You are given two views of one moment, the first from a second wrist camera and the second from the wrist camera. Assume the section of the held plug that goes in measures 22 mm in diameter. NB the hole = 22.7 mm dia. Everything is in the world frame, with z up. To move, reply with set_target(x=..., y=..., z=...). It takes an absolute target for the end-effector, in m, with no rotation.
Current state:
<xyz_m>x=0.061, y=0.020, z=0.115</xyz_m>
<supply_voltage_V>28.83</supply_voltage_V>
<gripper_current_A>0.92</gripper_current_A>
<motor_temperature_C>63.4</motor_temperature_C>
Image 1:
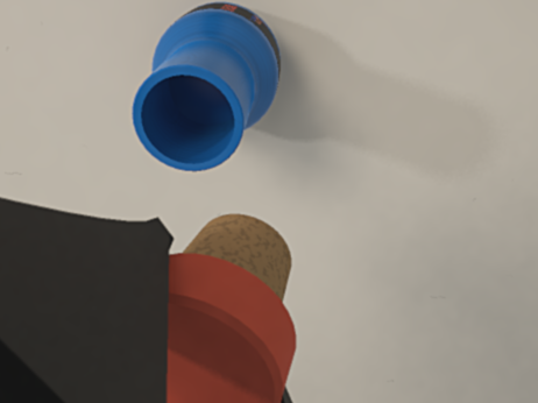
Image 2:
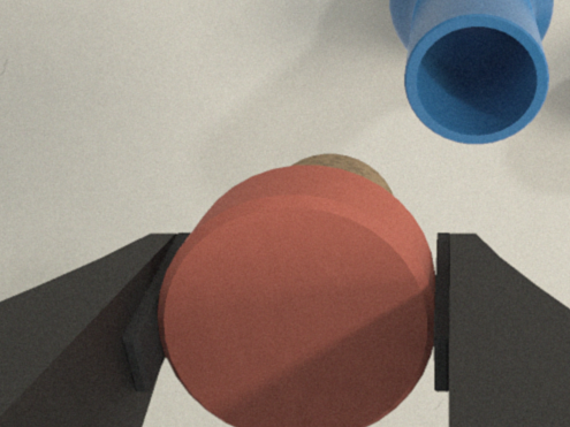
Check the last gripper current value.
0.92 A

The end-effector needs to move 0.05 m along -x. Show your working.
Now at x=0.061, y=0.020, z=0.115
Move by x=-0.050, y=0.000, z=0.000
x: 0.061 - 0.050 = 0.011
y: 0.020 + 0.000 = 0.020
z: 0.115 + 0.000 = 0.115
Answer: set_target(x=0.011, y=0.020, z=0.115)
